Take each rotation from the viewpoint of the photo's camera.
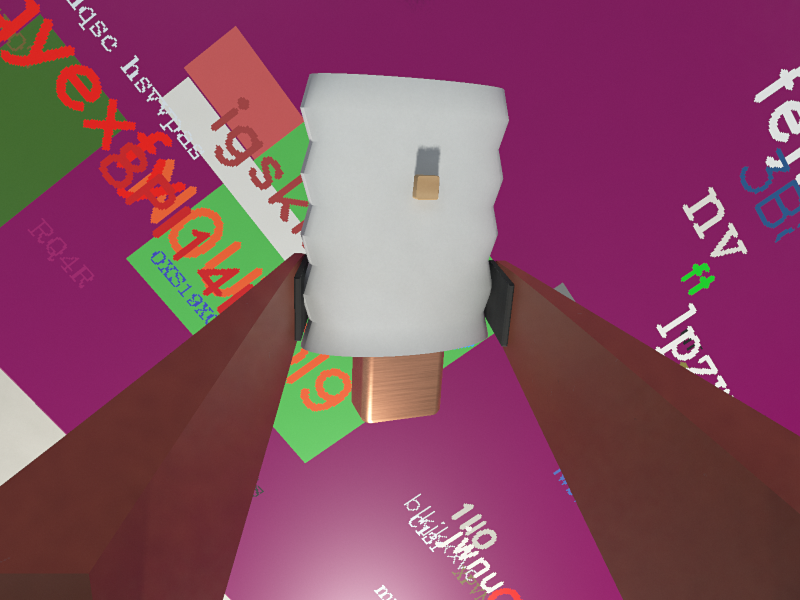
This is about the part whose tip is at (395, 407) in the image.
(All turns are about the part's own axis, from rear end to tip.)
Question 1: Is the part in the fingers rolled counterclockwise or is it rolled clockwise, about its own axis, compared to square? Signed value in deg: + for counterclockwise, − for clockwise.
17.1
